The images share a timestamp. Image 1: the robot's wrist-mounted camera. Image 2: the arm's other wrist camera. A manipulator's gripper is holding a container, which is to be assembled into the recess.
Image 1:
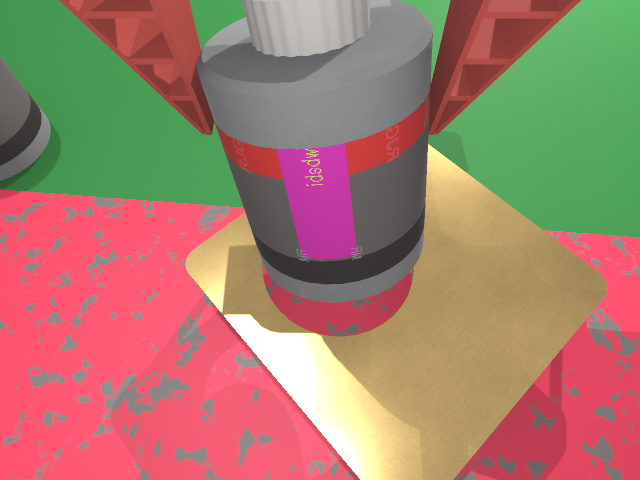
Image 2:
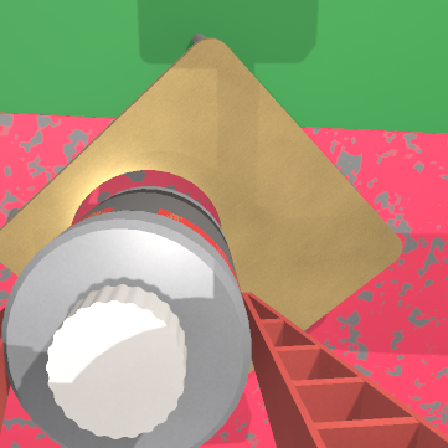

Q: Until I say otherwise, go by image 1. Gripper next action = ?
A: Swing the container's back end 9 degrees right and 16 degrees towards the camera, pivoting on its leading end. Then guide it straight in.
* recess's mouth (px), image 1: (337, 261)
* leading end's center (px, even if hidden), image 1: (340, 240)
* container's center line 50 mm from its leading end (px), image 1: (324, 124)
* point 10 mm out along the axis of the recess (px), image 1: (338, 251)
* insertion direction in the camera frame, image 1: [0.00, 0.48, 0.88]
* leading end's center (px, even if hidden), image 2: (150, 265)
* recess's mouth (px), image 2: (146, 241)
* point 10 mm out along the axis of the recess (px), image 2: (147, 253)
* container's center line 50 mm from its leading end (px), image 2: (135, 309)
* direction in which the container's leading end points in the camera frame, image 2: [0.09, -0.04, 0.99]
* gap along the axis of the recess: 19 mm
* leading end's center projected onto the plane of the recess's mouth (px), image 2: (147, 241)
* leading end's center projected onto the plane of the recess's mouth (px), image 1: (339, 261)

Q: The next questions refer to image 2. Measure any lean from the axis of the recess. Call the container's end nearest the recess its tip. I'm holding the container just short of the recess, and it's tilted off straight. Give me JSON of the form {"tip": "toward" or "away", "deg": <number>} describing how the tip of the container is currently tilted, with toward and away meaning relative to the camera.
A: {"tip": "away", "deg": 18}

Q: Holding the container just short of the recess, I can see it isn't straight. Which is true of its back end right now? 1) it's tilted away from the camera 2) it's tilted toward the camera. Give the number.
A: 2
